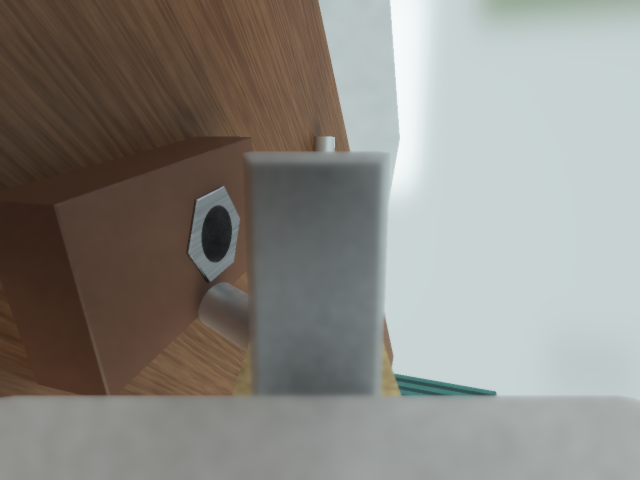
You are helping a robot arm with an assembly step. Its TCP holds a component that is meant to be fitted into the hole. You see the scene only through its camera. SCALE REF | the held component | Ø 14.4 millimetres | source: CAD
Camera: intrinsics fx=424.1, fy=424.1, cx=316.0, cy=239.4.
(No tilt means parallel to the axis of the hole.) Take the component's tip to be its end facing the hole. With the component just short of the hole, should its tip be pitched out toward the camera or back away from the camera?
Out toward the camera
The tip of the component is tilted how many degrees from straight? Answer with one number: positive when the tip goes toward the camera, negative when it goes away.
-13°
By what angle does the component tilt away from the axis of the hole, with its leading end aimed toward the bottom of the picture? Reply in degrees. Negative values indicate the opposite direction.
-16
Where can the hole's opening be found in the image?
[217, 234]
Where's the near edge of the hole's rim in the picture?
[202, 229]
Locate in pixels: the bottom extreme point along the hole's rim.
[213, 262]
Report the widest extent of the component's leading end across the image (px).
47 px
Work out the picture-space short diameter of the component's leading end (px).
28 px
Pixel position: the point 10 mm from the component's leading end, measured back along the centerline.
[239, 317]
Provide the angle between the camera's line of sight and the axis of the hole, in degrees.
59°
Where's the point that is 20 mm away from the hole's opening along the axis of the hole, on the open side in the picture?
[275, 239]
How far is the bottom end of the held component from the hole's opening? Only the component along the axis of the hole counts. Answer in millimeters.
2.7 mm
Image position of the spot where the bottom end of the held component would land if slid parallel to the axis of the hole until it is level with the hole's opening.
[209, 302]
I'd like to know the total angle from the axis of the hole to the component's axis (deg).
21°
